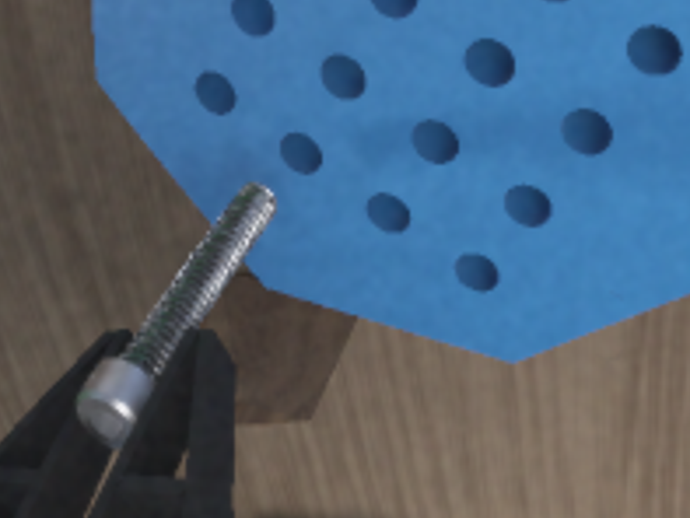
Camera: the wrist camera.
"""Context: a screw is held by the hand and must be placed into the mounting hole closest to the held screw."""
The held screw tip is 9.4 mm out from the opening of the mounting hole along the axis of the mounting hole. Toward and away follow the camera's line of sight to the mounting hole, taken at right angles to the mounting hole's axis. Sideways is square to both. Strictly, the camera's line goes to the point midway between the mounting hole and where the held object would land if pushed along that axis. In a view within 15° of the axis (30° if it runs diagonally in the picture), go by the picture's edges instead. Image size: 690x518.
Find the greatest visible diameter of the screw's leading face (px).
42
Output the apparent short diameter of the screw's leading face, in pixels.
30
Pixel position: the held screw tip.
(259, 199)
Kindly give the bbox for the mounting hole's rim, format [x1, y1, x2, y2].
[279, 132, 322, 174]
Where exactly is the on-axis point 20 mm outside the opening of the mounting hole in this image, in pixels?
(221, 260)
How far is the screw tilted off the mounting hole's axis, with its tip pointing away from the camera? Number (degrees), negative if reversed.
-1
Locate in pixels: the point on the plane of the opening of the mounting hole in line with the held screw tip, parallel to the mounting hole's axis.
(295, 152)
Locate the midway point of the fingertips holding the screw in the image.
(169, 347)
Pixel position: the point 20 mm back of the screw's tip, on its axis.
(173, 321)
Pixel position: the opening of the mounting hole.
(300, 153)
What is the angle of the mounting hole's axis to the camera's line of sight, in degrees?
44
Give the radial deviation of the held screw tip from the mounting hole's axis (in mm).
0.7
